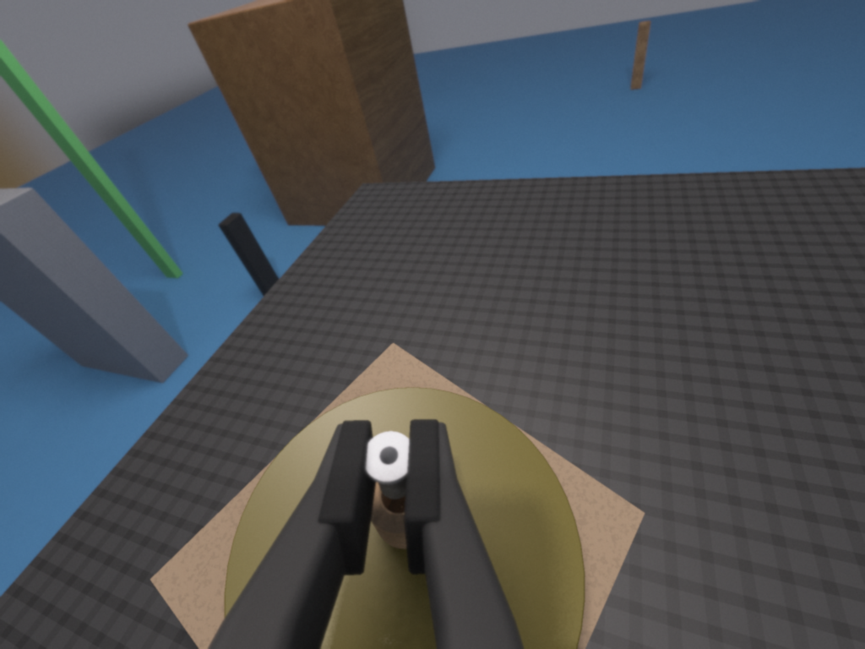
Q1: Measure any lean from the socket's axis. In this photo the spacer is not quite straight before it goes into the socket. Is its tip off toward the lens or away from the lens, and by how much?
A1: Toward the lens, 3°
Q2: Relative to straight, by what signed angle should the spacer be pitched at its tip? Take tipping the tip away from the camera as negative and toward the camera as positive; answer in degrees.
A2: -3°
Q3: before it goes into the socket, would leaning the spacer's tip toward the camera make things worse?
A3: yes
